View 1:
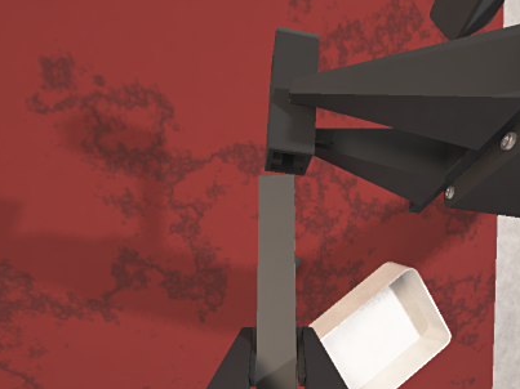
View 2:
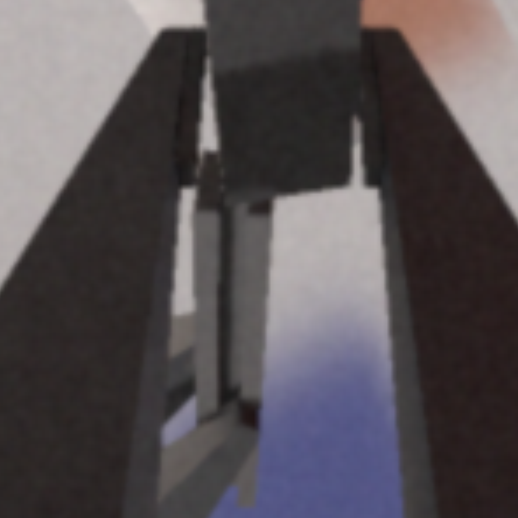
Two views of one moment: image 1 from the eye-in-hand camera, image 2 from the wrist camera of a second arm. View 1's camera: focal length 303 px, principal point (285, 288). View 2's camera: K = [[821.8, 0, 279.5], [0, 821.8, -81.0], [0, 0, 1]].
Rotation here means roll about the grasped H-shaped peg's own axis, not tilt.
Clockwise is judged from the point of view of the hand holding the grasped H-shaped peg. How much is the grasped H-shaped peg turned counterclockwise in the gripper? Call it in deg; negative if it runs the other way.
+4
